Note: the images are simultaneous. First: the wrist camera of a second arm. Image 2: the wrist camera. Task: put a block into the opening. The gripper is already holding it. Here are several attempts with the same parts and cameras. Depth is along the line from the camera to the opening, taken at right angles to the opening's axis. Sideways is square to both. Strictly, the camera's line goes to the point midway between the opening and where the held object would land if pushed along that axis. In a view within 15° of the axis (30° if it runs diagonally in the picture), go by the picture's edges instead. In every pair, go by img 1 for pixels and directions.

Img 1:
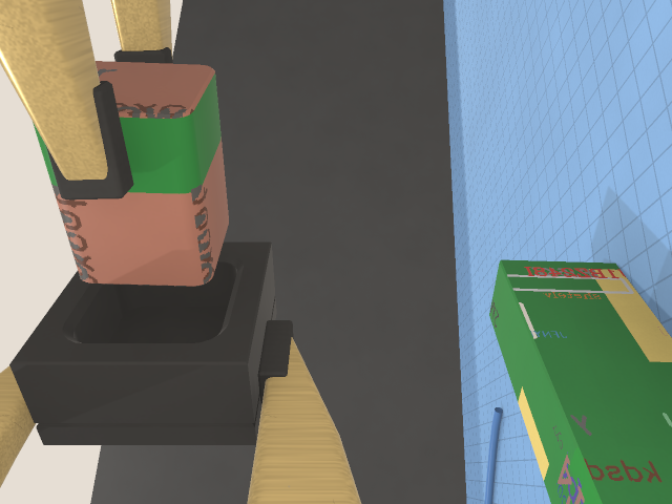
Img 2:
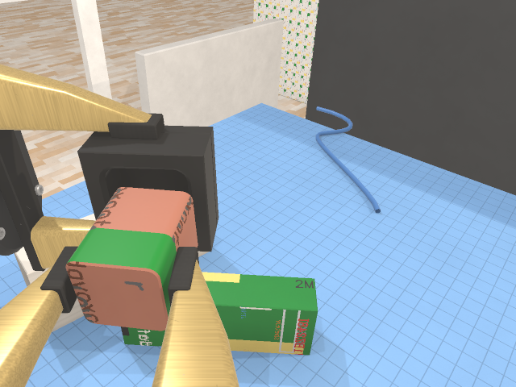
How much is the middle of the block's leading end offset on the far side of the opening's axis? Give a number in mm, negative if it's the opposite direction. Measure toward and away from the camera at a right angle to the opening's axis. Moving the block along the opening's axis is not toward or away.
5.4

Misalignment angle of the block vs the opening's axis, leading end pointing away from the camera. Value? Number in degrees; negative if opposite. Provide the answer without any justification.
4.7

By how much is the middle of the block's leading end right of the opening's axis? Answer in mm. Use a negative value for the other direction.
1.8

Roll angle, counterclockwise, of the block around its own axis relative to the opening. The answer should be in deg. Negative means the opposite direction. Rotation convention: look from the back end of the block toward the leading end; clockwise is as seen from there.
0.0

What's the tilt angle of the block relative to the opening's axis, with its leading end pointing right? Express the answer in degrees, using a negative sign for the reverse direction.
-0.4

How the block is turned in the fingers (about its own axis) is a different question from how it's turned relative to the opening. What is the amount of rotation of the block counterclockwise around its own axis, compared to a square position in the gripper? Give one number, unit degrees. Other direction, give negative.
0.2

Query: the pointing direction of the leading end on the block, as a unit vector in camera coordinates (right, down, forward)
[-0.04, 0.81, 0.59]

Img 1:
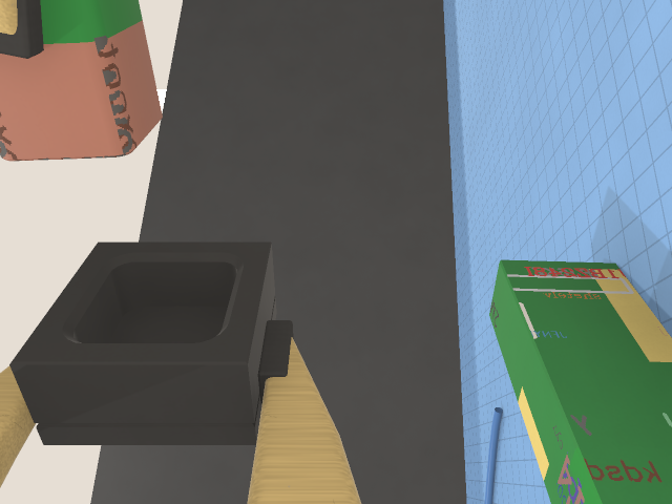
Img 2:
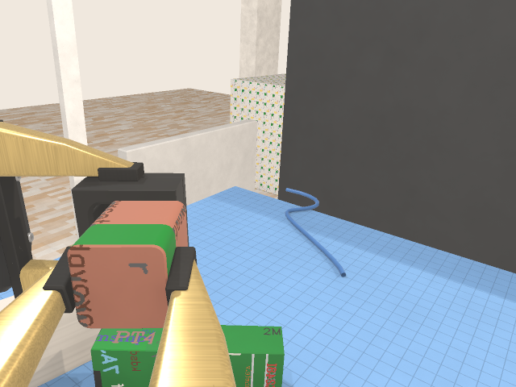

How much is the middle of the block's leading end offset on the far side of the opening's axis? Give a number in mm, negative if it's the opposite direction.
22.4

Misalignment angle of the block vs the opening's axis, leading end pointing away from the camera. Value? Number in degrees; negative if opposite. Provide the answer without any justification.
-1.3

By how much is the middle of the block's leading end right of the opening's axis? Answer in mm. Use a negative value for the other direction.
-7.2

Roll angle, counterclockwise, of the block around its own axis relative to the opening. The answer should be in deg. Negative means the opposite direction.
0.0

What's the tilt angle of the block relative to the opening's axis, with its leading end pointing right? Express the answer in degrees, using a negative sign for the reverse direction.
1.8

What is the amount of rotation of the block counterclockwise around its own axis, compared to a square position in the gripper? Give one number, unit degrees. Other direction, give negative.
0.0

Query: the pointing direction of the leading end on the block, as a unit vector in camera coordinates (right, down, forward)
[0.04, 0.85, 0.52]

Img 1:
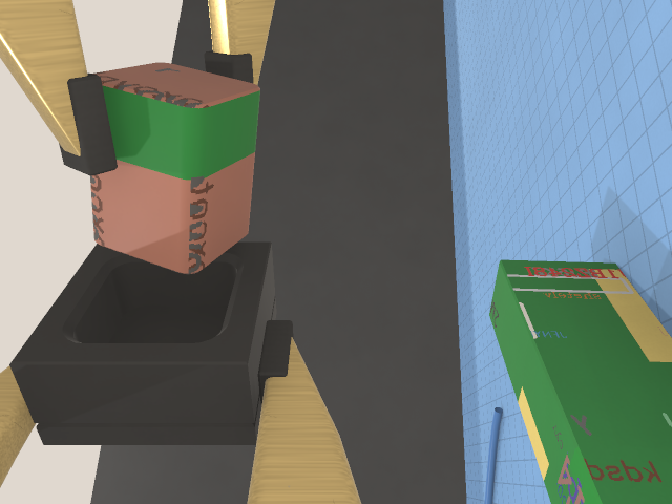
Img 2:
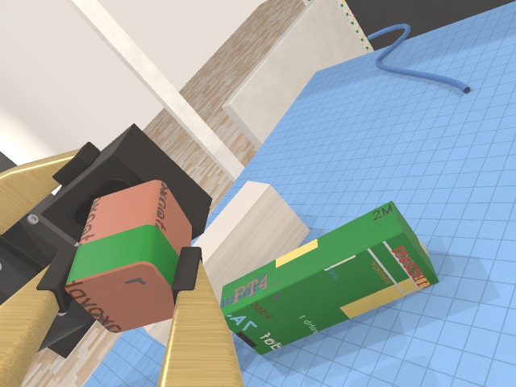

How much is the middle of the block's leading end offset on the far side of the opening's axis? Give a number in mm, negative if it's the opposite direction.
13.7

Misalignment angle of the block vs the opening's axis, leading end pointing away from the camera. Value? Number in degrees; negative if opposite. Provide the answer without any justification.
-0.1

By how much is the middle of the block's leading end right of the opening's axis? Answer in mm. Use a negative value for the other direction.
5.5

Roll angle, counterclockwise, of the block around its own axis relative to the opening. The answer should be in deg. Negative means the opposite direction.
-20.8

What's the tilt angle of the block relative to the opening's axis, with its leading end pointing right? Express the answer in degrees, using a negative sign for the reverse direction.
-9.3

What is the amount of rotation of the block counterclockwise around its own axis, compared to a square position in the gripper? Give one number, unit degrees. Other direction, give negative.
18.6

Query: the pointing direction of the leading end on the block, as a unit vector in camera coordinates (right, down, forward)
[-0.15, 0.87, 0.47]

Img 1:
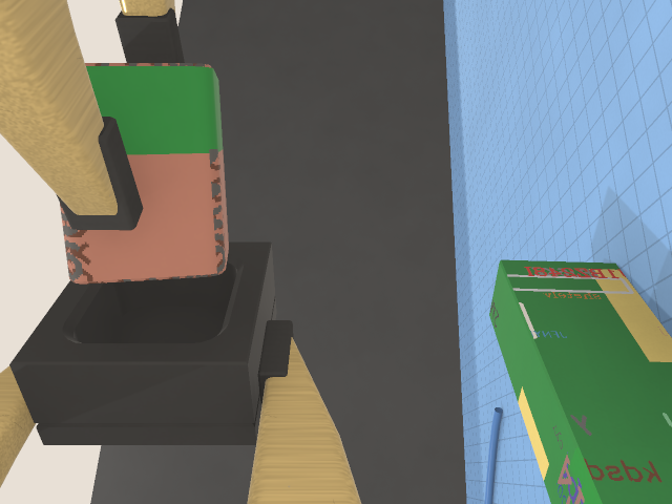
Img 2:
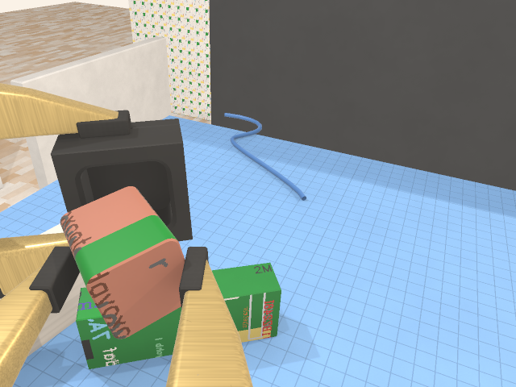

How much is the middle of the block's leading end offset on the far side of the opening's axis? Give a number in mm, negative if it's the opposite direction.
-7.0

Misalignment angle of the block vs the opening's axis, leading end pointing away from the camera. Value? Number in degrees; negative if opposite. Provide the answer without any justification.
-18.6

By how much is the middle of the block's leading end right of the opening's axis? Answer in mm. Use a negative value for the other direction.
0.7

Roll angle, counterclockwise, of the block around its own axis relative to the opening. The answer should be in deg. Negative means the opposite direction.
9.4

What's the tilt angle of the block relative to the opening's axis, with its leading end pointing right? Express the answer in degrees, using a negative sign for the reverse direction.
-6.0

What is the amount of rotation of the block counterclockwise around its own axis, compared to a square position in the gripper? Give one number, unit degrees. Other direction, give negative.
10.0

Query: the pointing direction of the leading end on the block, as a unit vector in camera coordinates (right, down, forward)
[0.02, 0.98, 0.21]

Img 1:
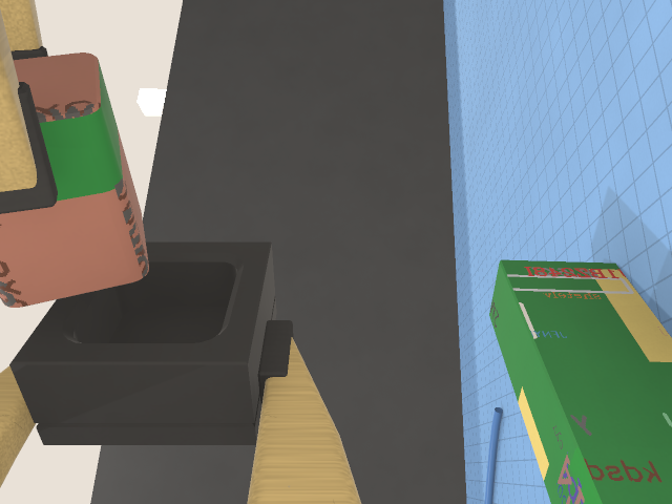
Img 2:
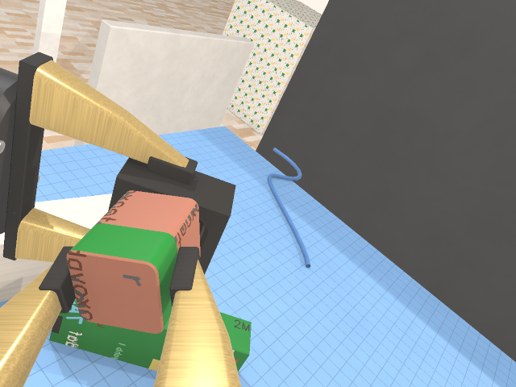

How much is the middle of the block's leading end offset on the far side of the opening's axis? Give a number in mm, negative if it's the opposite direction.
6.6

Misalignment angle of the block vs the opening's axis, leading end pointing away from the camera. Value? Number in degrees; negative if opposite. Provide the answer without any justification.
8.1

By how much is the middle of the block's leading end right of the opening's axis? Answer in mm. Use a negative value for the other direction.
-13.8

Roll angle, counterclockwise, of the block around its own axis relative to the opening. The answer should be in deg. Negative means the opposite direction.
19.5

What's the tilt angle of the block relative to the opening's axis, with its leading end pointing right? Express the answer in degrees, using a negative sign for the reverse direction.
3.6

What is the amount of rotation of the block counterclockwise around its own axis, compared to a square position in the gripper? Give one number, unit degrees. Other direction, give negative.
-2.1

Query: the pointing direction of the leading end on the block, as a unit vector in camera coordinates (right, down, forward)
[0.00, 0.76, 0.65]

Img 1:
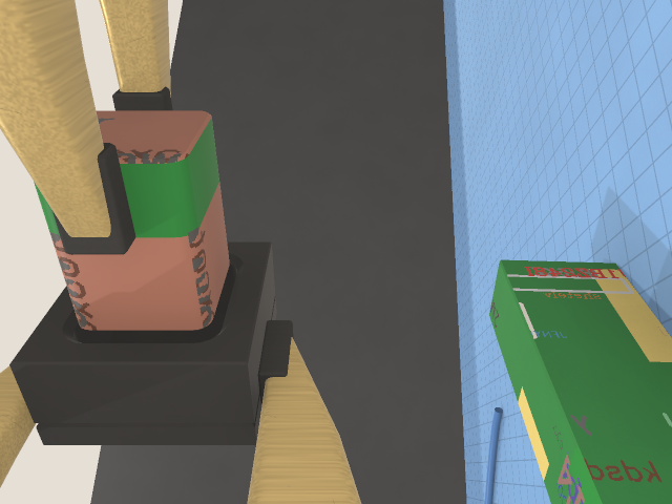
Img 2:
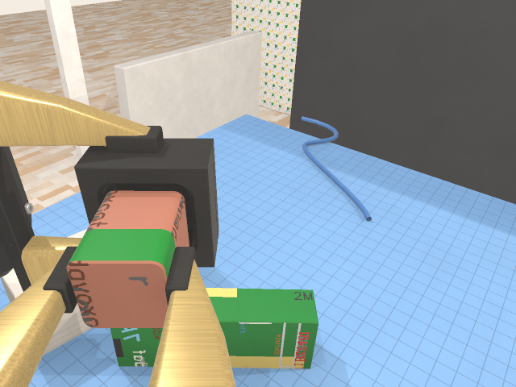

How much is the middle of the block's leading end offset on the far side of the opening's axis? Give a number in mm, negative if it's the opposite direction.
0.0

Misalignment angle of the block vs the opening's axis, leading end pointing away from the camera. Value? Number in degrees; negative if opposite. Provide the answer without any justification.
0.0

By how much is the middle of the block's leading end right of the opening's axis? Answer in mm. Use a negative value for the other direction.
0.0

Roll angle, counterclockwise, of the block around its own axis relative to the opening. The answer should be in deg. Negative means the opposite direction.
0.0

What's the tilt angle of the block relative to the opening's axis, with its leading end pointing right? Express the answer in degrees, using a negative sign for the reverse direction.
0.0

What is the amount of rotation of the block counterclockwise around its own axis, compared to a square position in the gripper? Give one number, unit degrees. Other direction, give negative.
0.0

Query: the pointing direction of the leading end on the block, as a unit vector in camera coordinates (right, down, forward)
[0.00, 0.85, 0.53]
